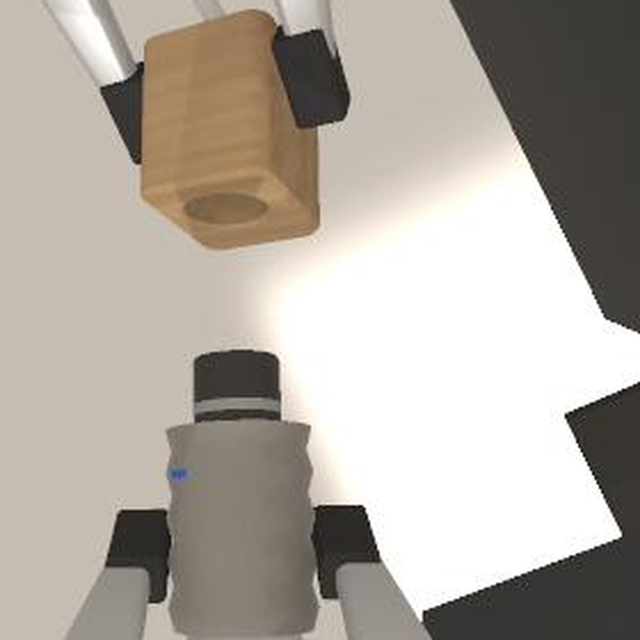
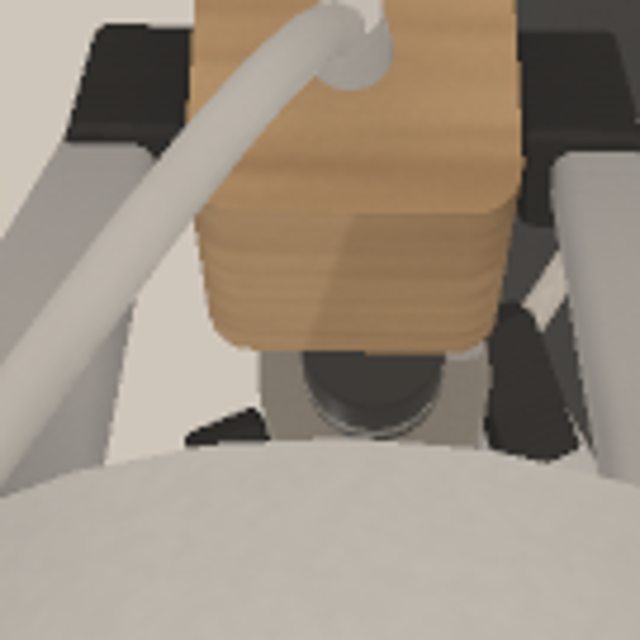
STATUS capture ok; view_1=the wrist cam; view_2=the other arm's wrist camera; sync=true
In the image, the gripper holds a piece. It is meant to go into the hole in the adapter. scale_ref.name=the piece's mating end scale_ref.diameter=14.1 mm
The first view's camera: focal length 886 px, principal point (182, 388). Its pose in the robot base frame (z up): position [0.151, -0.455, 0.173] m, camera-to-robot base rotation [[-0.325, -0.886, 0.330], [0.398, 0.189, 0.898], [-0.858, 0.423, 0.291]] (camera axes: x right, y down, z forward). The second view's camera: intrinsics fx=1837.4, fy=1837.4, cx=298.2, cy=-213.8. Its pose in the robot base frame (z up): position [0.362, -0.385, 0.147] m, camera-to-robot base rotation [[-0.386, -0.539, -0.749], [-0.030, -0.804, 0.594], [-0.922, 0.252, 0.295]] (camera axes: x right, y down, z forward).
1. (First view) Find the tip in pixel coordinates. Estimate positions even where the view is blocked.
(235, 358)

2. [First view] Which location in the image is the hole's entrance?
(225, 212)

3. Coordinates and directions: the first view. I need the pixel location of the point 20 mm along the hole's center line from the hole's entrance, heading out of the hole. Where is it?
(225, 324)

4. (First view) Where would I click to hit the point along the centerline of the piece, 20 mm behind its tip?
(239, 481)

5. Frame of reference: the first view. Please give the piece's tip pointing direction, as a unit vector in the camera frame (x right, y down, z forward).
[-0.02, -0.98, 0.17]

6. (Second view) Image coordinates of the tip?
(372, 333)

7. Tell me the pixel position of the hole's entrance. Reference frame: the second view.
(349, 211)

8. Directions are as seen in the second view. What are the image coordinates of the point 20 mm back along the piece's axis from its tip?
(373, 393)

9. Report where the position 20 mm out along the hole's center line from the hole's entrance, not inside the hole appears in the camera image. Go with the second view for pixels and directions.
(348, 298)

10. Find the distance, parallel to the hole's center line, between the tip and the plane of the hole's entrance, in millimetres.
26 mm

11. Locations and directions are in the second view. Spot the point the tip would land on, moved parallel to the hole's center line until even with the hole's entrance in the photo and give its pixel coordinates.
(376, 223)

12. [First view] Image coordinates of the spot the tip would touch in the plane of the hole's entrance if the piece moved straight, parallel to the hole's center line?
(236, 207)

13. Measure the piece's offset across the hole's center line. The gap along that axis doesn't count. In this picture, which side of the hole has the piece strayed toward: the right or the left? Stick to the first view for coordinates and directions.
It has strayed toward the right.

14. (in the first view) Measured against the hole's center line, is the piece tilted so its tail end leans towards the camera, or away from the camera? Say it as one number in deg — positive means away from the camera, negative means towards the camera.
2

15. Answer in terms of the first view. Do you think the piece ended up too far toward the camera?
Yes

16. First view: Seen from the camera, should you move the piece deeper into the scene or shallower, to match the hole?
Deeper

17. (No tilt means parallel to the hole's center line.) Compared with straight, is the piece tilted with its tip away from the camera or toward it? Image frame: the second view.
It's tilted with its tip toward the camera.

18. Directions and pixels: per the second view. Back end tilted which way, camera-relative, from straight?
Away from the camera.
